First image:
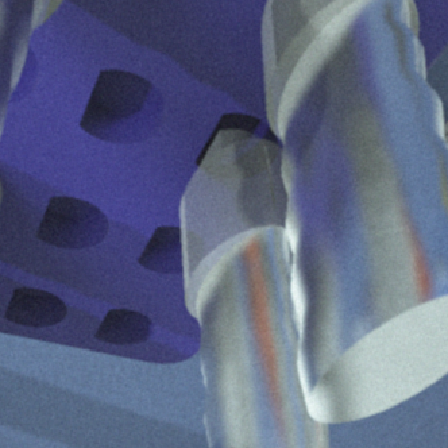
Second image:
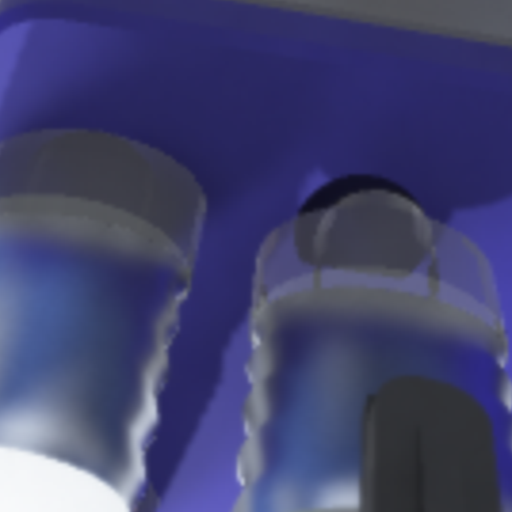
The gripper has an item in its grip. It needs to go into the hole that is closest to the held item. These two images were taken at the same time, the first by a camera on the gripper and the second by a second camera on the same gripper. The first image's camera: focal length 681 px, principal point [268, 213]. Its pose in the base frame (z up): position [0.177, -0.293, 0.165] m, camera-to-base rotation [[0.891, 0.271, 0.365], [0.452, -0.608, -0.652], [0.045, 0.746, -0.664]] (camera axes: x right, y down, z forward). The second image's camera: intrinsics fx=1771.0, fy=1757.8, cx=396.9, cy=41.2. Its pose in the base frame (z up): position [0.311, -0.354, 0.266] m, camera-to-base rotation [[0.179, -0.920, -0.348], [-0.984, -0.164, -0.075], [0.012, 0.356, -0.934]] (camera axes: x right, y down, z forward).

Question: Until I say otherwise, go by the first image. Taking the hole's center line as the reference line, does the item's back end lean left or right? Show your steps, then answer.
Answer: Leading end at [228, 156]
50 mm back along its center line: [259, 415]
If it were straight, that would be at [230, 411]
The difference has a component of 29.7 px right
At about 7.31 px/mm, that's 29.7 / 7.31 = 4.1 mm
Its back end leans asin(4.1 / 50) = 5° that way, so its leading end points left
Answer: Right
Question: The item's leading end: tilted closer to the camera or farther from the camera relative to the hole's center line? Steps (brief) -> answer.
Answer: Leading end at [228, 156]
50 mm back along its center line: [259, 415]
If it were straight, that would be at [230, 411]
The difference has a component of 6.9 px farther from the camera
At about 3.26 px/mm, that's 6.9 / 3.26 = 2.1 mm
Its back end leans asin(2.1 / 50) = 2° that way, so its leading end points closer to the camera
Answer: Closer
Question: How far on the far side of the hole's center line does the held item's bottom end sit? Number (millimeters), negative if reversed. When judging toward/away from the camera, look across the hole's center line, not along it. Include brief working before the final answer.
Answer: The first image: leading end at [228, 156], hole at [233, 147]
The second image: leading end at [374, 243], hole at [361, 235]
Let g be the gap along the axis, d the offset away from the first image's camera, and s the offset to the right in the first image
s ≈ -1.1 mm
In the first image it looks 1.5 mm out along the axis: 0.68 g + 0.73 d = 1.5
In the second image it looks 1.6 mm across the axis (right is positive): 0.96 d - 0.28 s = 1.6
Solving: g = 0.8 mm, d = 1.3 mm
Answer: 1.3
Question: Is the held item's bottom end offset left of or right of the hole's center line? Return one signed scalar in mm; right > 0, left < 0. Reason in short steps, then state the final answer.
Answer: Leading end at [228, 156], hole at [233, 147]
Gap along the axis ≈ 0.8 mm
Pushed straight in, it lands at [228, 153]
Its miss has a component of 6.1 px left
Scale that way ≈ 5.44 px/mm
Offset = 6.1 / 5.44 = 1.1 mm
Answer: -1.1
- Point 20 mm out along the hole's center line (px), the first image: [235, 230]
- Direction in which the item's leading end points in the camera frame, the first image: [-0.12, -0.77, 0.63]
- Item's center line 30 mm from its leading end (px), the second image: [380, 351]
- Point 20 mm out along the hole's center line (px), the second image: [359, 317]
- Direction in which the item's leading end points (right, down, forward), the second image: [-0.03, -0.27, 0.96]
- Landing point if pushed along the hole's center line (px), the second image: [374, 240]
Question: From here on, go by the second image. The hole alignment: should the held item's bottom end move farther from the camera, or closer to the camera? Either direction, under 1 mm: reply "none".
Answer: none
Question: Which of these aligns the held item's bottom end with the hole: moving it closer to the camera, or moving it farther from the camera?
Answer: Closer
